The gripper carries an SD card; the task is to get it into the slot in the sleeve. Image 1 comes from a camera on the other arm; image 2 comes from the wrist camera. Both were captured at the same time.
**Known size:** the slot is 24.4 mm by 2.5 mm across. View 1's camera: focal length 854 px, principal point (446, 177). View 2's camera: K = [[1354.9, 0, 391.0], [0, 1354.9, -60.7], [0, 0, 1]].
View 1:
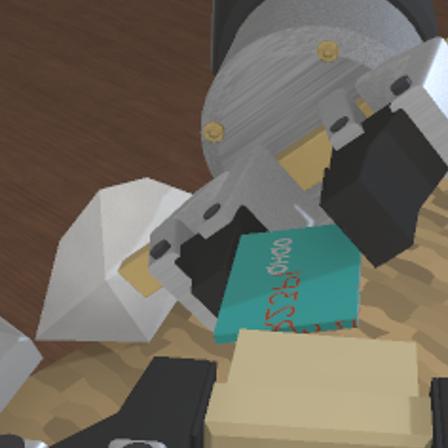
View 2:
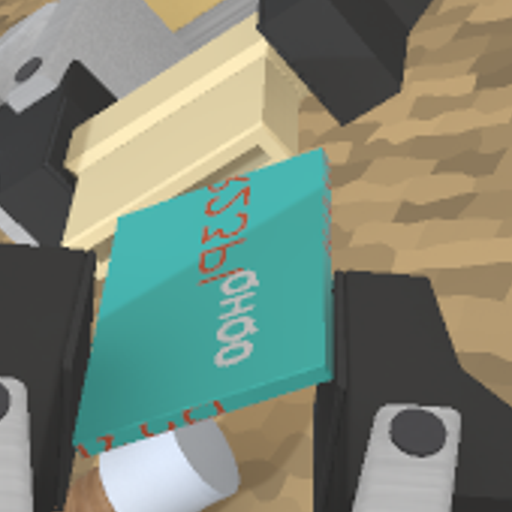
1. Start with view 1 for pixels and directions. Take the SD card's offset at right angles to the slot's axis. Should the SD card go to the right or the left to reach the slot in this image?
The right

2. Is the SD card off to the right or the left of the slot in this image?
The left

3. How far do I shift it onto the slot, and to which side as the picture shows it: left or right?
7.1 mm to the right
